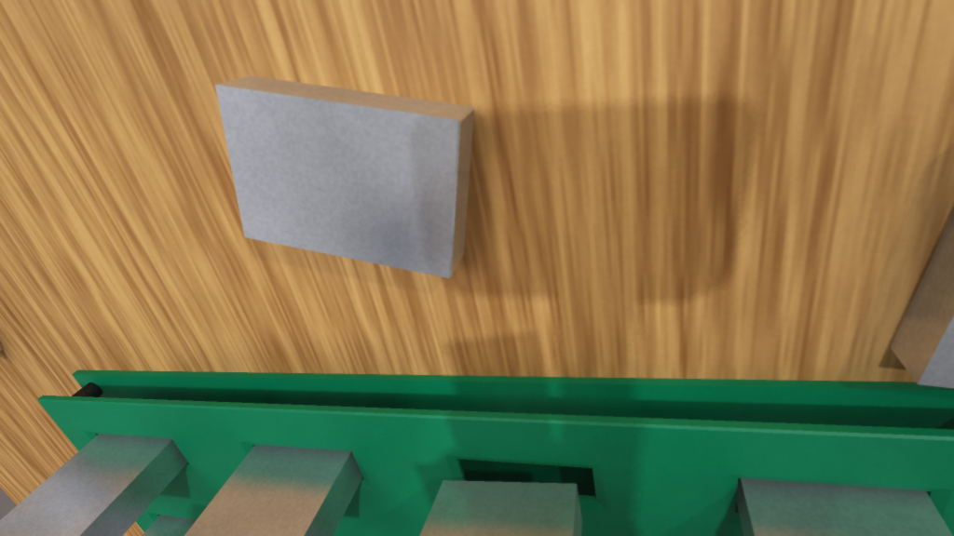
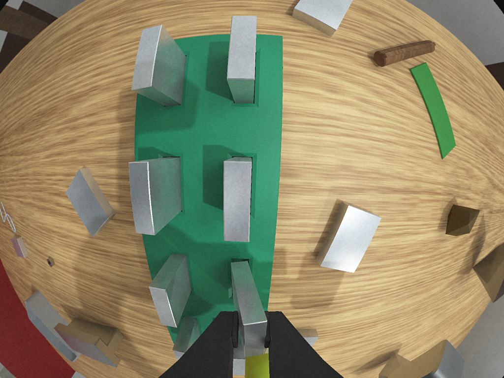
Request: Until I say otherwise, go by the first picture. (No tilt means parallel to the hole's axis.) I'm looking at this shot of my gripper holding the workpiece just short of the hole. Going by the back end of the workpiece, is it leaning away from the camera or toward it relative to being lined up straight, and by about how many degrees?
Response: Toward the camera, 11°
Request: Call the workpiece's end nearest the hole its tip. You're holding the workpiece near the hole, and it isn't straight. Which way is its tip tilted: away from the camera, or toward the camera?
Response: away
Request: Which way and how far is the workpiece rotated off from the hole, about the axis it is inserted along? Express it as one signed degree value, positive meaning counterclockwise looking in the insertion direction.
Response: +2°
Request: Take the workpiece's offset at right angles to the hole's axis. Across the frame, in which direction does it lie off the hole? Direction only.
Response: left
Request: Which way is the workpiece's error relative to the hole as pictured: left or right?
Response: Left
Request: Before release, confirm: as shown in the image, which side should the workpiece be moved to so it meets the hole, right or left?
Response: Right
